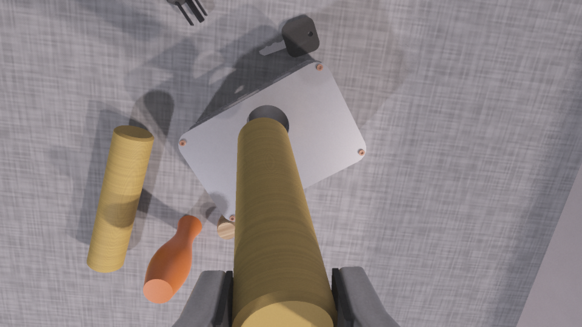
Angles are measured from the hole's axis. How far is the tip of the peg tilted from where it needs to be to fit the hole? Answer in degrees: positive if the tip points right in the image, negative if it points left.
-5°

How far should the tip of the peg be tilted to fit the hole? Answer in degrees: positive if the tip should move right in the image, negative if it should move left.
+5°

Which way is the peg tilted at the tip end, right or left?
Left

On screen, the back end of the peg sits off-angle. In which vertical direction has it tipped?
Down

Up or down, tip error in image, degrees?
Up 10°

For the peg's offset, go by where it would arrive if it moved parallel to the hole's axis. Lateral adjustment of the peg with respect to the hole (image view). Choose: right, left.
Right
